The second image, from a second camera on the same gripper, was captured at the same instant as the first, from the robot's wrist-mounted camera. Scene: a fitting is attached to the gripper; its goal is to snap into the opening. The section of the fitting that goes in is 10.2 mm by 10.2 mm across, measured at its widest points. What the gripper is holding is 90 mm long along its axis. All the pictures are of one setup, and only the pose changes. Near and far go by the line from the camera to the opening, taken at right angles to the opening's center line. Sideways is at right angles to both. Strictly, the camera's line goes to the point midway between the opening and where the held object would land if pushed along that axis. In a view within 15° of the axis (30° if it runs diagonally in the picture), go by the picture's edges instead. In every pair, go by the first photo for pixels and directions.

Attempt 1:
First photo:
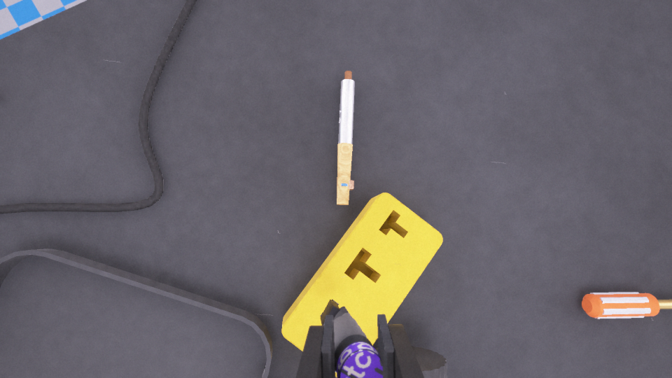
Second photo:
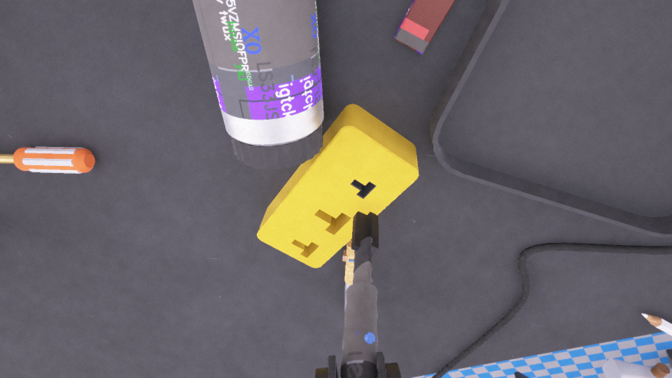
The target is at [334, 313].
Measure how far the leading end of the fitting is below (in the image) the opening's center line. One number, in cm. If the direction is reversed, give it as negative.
-0.43
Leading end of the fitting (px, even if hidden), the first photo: [333, 312]

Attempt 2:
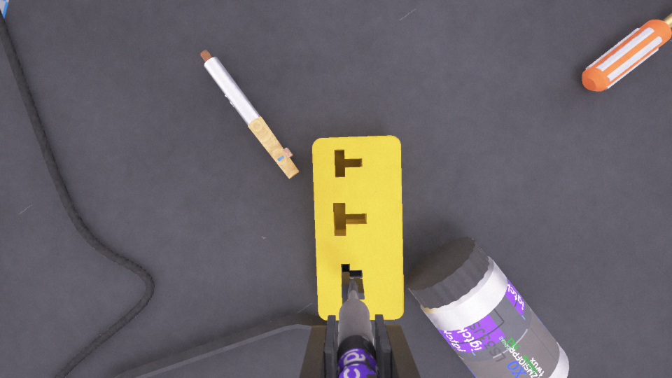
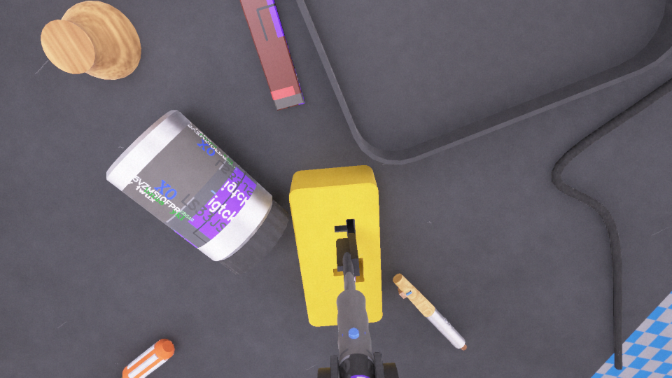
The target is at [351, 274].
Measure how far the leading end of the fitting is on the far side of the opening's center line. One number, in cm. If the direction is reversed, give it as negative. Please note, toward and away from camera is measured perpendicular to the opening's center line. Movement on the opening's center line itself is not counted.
0.00
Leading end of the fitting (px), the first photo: [352, 280]

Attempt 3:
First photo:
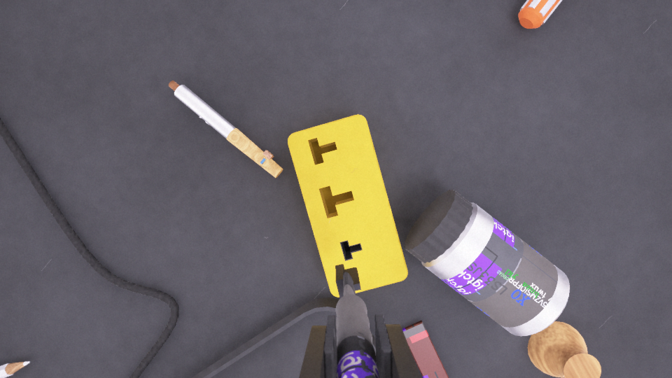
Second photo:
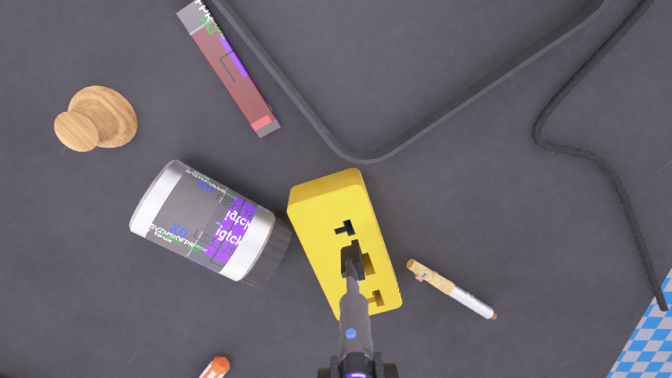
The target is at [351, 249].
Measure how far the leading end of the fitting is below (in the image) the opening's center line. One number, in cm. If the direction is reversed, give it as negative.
0.55
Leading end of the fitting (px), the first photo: [347, 271]

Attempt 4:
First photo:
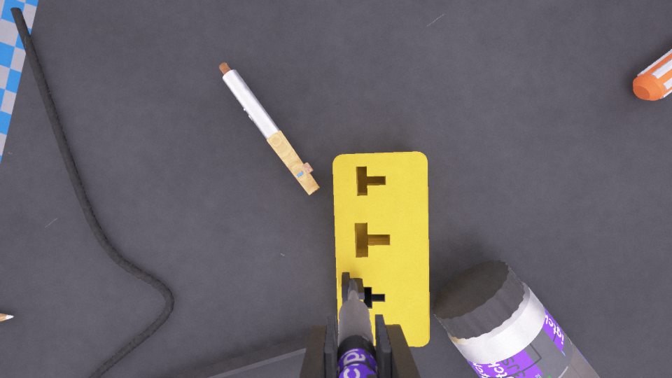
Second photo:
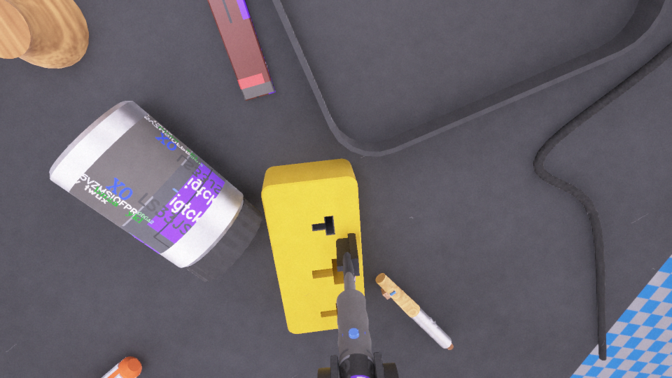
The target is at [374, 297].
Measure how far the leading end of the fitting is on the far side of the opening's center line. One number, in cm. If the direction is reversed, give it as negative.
-0.83
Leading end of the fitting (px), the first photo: [352, 280]

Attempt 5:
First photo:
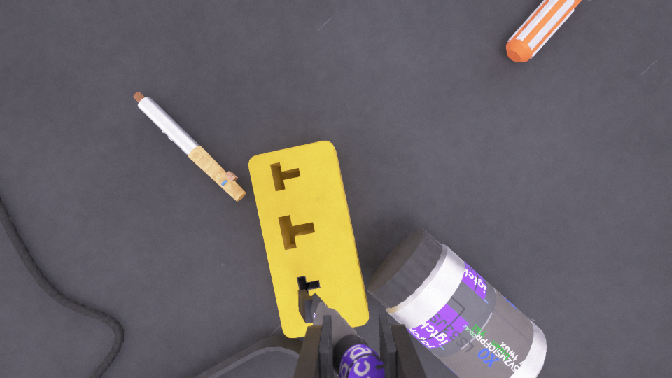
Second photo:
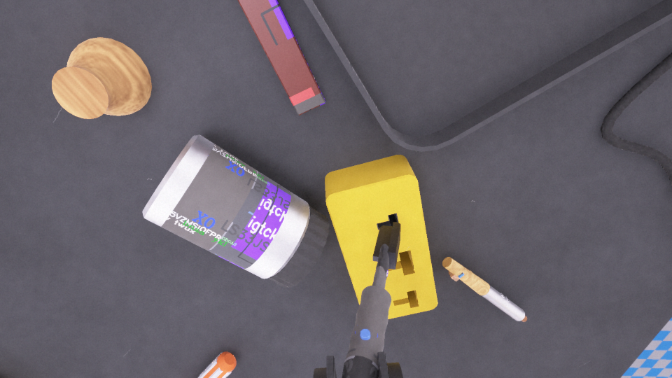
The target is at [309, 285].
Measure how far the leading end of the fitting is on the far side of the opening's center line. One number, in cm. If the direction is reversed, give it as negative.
0.35
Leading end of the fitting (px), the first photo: [307, 298]
